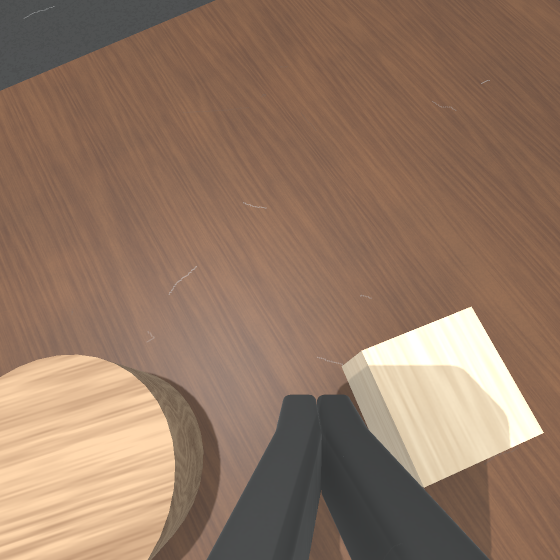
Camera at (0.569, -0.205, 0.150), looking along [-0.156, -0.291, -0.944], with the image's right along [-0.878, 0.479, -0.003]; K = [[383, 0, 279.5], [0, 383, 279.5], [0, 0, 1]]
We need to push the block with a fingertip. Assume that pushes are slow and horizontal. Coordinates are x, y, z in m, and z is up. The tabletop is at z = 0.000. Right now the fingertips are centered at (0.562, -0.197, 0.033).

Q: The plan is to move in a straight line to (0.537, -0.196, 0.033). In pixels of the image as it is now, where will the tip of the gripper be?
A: (389, 386)

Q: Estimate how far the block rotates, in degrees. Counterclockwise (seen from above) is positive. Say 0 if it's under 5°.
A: -17
